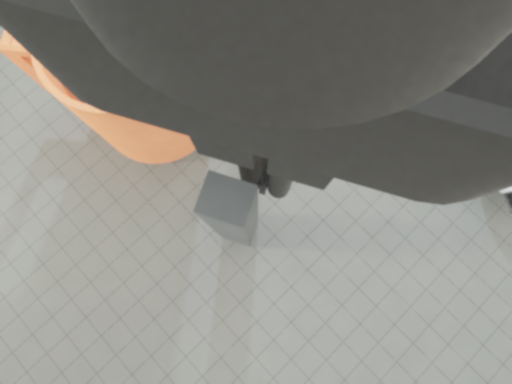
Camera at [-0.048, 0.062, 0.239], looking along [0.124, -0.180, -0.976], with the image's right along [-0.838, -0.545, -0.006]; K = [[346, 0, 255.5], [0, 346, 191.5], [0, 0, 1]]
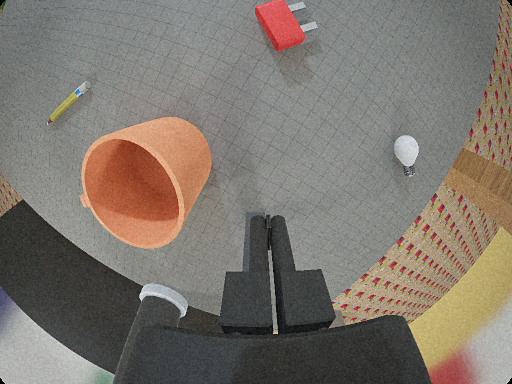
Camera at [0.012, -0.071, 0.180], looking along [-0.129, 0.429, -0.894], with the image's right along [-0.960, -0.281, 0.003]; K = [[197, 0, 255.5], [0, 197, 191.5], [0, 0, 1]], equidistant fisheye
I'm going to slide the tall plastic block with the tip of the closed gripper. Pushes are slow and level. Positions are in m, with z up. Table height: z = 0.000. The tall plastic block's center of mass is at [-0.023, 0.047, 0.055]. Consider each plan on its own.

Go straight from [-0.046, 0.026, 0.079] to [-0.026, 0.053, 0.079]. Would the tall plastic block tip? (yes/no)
yes

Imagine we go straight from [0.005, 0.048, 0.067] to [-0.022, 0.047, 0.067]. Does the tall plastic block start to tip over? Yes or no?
Yes
